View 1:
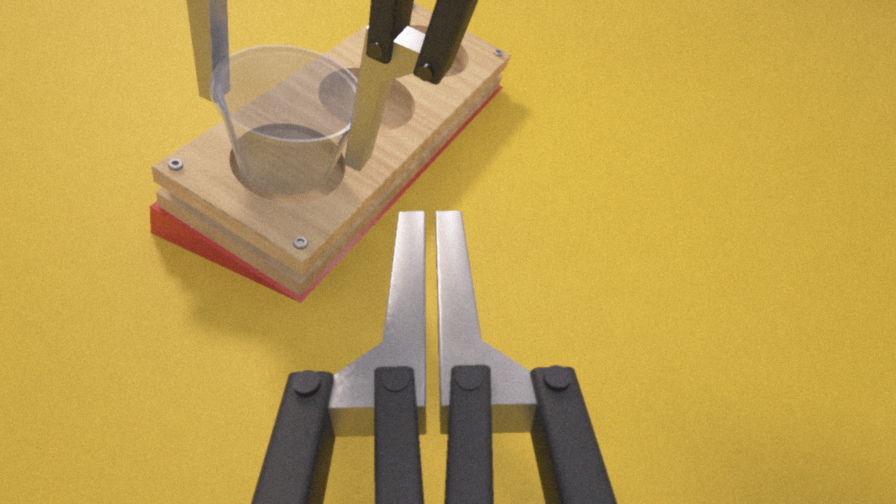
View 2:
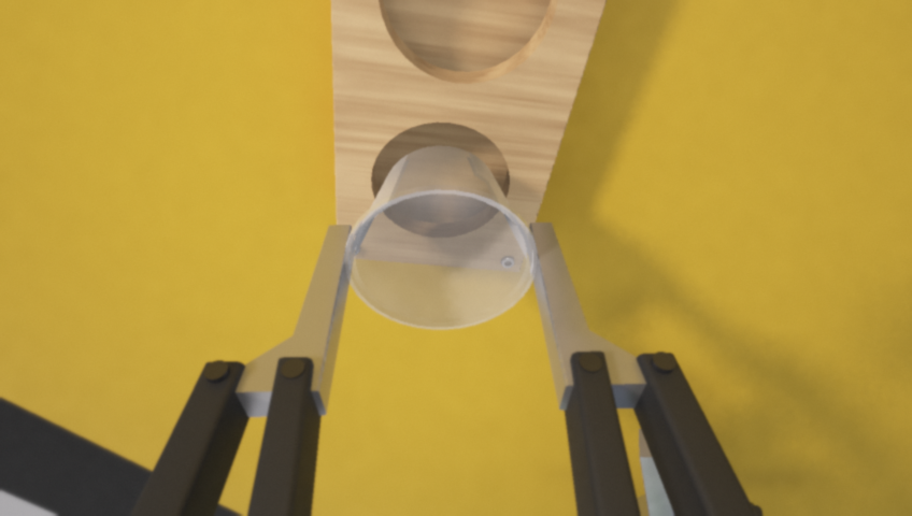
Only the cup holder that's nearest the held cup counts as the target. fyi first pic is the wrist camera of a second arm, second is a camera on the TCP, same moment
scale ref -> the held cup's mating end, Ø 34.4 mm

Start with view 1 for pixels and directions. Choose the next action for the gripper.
It's lined up and straight, so guide it straight in.
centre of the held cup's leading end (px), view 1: [286, 160]
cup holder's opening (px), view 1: [289, 161]
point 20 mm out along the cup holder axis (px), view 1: [291, 120]
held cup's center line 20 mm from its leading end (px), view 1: [288, 118]
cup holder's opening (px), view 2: [440, 185]
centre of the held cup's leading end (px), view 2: [440, 195]
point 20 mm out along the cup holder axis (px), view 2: [441, 227]
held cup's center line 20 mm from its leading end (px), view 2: [441, 238]
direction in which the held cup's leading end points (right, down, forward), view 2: [-0.03, -0.68, 0.73]
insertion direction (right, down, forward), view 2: [-0.03, -0.68, 0.73]
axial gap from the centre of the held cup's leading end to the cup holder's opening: 2 mm
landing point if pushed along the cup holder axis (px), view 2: [440, 191]
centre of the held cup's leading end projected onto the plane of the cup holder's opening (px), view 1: [285, 164]
